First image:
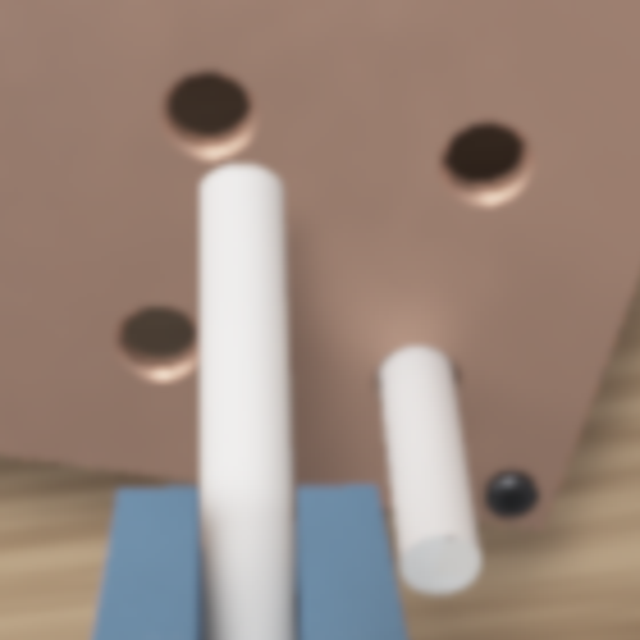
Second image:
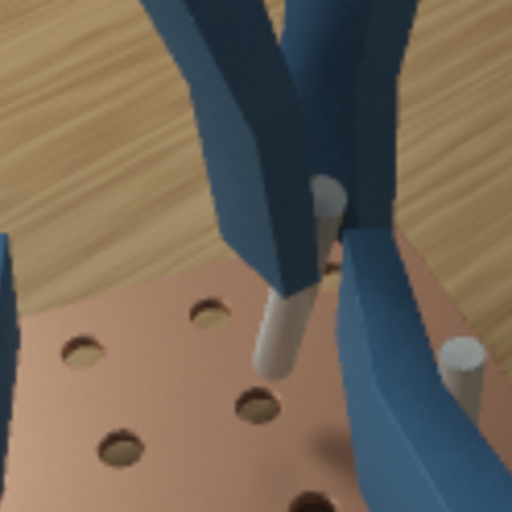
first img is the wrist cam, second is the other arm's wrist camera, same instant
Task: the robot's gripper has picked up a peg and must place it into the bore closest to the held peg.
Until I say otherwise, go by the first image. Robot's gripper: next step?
Tilt the peg's rear end 19° nearer to the camera, pivoting on its tip. Shift the peg 3 mm to the left and 1 mm nearer to the camera. Then slide it straight in.
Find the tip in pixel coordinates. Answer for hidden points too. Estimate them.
(241, 192)
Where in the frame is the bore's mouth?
(208, 114)
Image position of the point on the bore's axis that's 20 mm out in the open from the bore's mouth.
(209, 232)
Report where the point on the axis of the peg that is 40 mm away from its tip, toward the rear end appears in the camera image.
(249, 577)
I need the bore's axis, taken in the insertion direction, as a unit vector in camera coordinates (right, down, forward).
[-0.07, -0.65, 0.76]
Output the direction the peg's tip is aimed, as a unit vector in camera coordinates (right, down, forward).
[-0.05, -0.86, 0.50]
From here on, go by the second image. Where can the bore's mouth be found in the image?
(259, 405)
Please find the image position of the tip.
(273, 362)
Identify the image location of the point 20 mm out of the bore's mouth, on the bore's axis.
(253, 330)
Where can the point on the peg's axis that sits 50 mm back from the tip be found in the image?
(317, 209)
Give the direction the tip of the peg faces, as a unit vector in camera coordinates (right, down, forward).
[-0.12, 0.55, 0.83]
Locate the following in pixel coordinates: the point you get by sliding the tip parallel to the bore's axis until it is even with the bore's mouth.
(276, 403)
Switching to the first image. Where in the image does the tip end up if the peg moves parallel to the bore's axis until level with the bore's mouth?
(240, 127)
